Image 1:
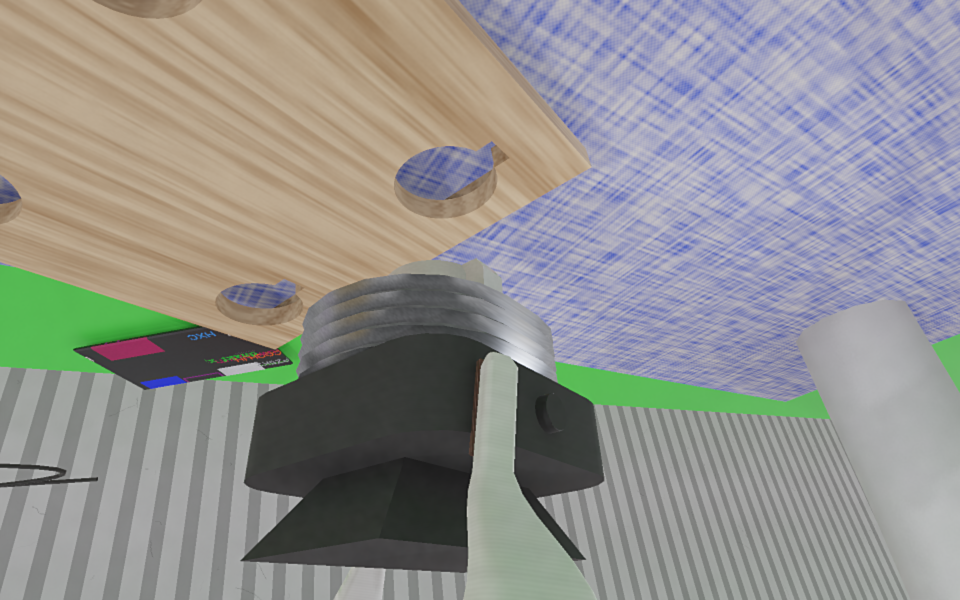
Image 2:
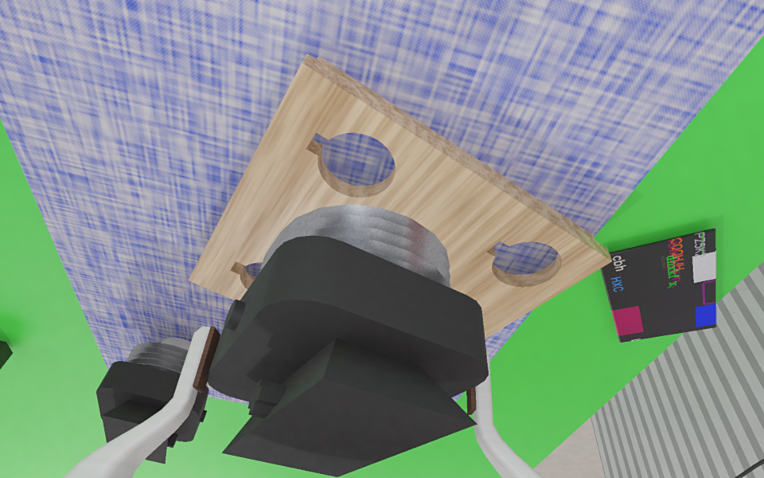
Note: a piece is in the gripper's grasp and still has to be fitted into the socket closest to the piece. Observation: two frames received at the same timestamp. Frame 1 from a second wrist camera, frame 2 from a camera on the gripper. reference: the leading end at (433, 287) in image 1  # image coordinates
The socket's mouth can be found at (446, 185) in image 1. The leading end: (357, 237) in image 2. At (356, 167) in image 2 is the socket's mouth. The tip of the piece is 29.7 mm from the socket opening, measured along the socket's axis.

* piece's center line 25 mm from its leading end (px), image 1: (433, 385)
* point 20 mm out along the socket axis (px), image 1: (454, 246)
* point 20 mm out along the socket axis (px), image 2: (347, 204)
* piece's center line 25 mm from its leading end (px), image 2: (348, 307)
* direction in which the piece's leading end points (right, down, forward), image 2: [0.06, -0.76, 0.65]
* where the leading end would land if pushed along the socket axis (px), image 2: (368, 179)
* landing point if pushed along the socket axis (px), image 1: (423, 193)

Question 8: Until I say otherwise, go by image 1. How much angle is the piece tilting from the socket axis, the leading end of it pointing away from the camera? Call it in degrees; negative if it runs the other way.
0

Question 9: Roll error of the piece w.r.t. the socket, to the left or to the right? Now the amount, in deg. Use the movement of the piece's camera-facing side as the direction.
left, 1°

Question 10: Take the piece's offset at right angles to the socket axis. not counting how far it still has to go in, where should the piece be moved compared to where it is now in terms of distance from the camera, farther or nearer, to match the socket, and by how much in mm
nearer, 2.3 mm

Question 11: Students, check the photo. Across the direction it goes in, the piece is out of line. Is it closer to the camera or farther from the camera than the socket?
Farther

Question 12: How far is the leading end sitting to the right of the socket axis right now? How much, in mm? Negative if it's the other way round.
-6.1

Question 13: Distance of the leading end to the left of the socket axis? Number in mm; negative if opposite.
6.1

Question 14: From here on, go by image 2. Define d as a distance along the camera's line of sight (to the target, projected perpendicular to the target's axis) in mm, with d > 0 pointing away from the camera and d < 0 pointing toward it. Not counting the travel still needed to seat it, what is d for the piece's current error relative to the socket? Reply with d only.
3.9

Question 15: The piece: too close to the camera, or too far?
Too far
